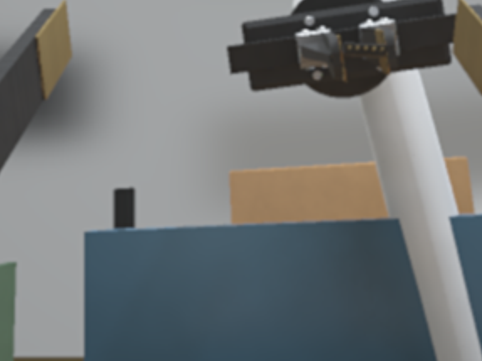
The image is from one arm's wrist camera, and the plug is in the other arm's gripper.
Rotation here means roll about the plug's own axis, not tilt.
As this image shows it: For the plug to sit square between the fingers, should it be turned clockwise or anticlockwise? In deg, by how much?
11° anticlockwise
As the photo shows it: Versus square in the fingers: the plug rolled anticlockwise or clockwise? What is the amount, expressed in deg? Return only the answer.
11° clockwise
